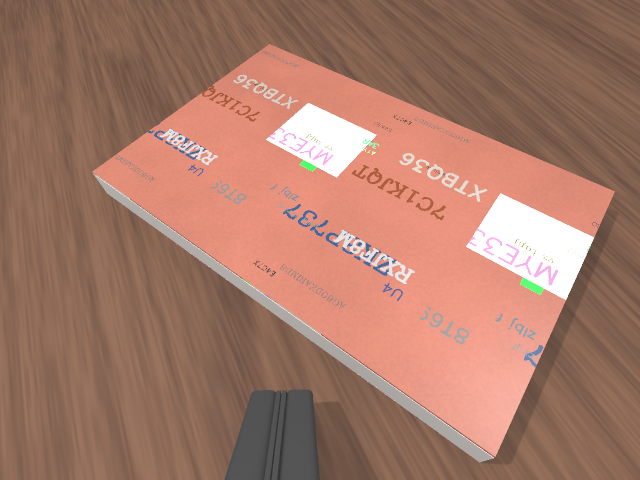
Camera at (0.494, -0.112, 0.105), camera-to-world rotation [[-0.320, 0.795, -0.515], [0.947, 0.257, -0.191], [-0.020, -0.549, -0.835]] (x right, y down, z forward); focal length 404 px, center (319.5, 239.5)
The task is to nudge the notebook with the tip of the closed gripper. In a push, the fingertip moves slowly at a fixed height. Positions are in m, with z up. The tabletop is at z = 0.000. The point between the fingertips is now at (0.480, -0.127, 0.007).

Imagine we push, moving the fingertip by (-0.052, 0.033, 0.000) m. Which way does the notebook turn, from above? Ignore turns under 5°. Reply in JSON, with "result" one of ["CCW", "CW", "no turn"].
{"result": "CCW"}

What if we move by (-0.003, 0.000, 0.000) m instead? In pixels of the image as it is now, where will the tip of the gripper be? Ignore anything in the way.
(287, 398)

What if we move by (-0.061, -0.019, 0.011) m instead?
(296, 168)

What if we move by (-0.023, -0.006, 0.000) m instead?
(294, 313)
